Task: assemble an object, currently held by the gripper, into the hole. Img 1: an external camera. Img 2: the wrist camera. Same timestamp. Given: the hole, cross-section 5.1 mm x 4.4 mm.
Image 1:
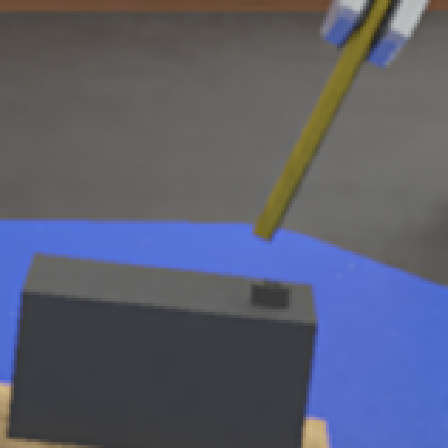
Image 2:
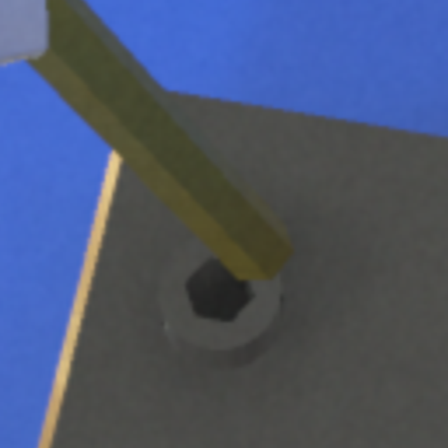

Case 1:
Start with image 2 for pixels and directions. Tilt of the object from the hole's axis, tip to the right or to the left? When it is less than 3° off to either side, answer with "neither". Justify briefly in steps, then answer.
Tip at [262, 252]
20 mm back along its center line: [137, 118]
If it were straight, that would be at [249, 133]
The difference has a component of 108.7 px to the left
At about 17.04 px/mm, that's 108.7 / 17.04 = 6.4 mm
Its tail end leans asin(6.4 / 20) = 19° that way, so its tip points to the right
Answer: Right
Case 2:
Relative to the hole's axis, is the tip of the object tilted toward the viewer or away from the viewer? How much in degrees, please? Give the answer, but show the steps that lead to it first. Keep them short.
Tip at [262, 252]
20 mm back along its center line: [137, 118]
If it were straight, that would be at [249, 133]
The difference has a component of 38.7 px away from the viewer
At about 15.65 px/mm, that's 38.7 / 15.65 = 2.5 mm
Its tail end leans asin(2.5 / 20) = 7° that way, so its tip points toward the viewer
Answer: Toward, 7°
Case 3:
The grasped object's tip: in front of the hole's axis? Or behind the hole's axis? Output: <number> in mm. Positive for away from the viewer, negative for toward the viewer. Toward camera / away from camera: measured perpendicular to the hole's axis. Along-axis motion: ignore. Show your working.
Image 2: tip at [262, 252], hole at [219, 289]
Image 1: tip at [260, 238], hole at [272, 283]
Let g be the gap along the axis, d the offset away from image 2's camera, and s the offset to the right in image 2
s ≈ 3.3 mm
In image 2 it looks 1.9 mm out along the axis: 0.33 g + 0.94 d - 0.03 s = 1.9
In image 1 it looks 9.1 mm out along the axis: 0.98 g - 0.16 d - 0.06 s = 9.1
Solving: g = 9.3 mm, d = -1.1 mm
Answer: -1.1
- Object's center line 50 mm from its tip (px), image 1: [370, 23]
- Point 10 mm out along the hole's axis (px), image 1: [277, 236]
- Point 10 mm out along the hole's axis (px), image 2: [210, 239]
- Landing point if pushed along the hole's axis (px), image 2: [268, 298]
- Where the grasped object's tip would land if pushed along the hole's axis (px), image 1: [255, 281]
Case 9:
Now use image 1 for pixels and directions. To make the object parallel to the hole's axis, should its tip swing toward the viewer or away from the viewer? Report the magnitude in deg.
0°
